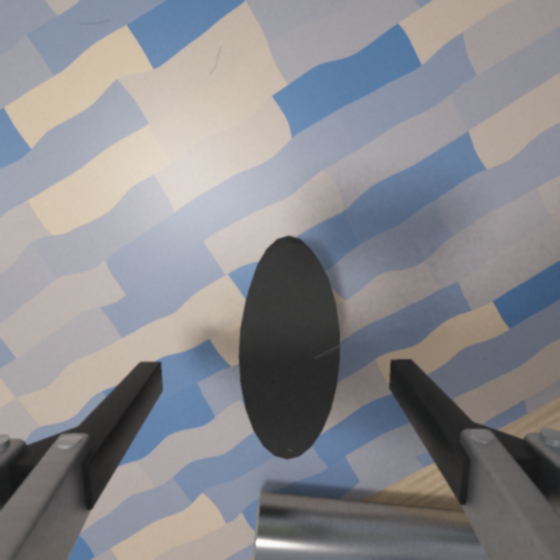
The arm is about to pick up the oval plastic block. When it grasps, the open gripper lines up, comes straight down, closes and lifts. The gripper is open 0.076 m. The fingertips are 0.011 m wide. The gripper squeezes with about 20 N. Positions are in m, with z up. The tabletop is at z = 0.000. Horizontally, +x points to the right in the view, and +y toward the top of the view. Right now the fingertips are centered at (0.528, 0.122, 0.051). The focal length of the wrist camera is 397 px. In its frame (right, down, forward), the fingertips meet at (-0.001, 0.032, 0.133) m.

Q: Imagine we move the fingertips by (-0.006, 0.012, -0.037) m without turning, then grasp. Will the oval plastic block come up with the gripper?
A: Yes
